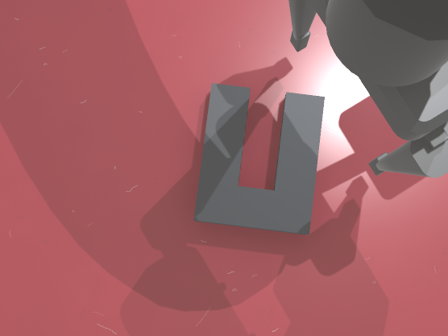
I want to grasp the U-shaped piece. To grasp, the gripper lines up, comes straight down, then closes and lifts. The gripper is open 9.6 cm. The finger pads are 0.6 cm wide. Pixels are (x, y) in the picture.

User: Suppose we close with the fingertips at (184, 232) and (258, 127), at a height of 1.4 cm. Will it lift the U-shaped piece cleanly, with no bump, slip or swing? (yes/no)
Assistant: yes
